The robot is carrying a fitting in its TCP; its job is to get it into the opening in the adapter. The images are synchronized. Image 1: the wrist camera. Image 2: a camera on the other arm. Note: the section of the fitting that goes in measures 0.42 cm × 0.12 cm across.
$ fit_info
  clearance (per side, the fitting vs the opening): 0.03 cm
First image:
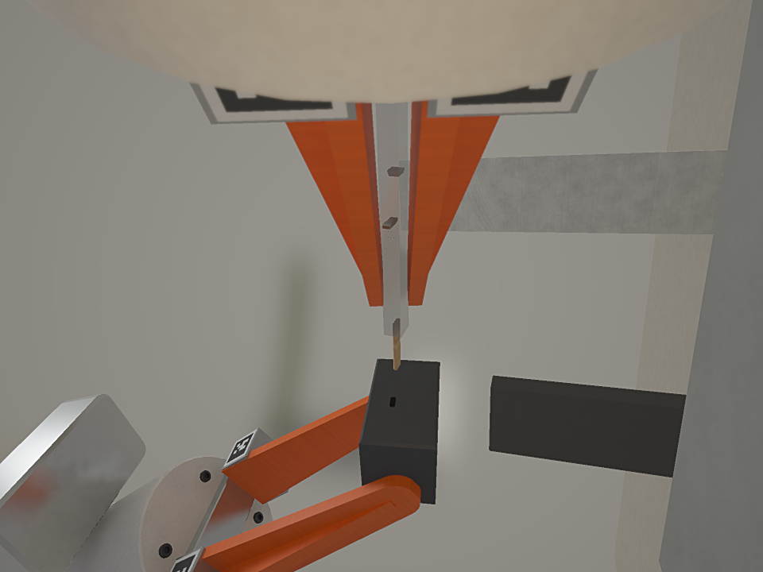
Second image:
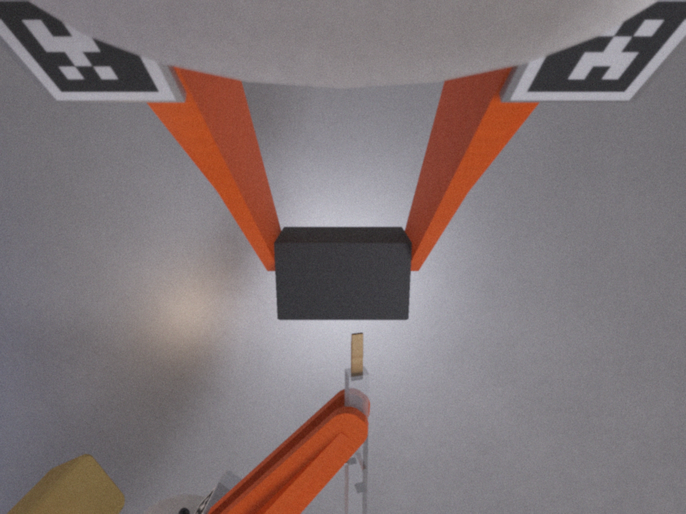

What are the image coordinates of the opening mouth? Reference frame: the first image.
[392, 401]

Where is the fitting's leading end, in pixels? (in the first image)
[397, 366]

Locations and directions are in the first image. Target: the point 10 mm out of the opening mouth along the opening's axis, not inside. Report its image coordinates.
[392, 377]

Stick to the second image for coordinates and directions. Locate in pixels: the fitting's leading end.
[357, 333]

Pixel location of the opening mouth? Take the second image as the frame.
[335, 310]

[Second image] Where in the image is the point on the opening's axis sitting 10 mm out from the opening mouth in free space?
[335, 339]

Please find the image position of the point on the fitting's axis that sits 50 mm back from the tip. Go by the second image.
[356, 460]

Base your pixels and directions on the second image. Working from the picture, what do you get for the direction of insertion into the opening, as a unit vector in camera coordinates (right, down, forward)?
[0.00, -0.96, -0.28]

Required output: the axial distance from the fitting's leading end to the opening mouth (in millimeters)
8 mm

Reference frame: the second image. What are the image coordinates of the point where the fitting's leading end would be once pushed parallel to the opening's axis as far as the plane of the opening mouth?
[357, 309]

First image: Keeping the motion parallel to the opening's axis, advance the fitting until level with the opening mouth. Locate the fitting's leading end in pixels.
[397, 386]

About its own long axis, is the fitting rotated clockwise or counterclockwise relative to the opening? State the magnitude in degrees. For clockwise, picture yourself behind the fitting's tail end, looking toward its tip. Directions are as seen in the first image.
Clockwise, 14.6°

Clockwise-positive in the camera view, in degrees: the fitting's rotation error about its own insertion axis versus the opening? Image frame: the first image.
14.6°

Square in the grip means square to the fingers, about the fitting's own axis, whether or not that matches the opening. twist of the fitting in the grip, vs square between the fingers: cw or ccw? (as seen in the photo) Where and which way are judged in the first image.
cw

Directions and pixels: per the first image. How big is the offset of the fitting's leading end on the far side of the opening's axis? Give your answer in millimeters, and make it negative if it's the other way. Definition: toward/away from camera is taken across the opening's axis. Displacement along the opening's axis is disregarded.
7
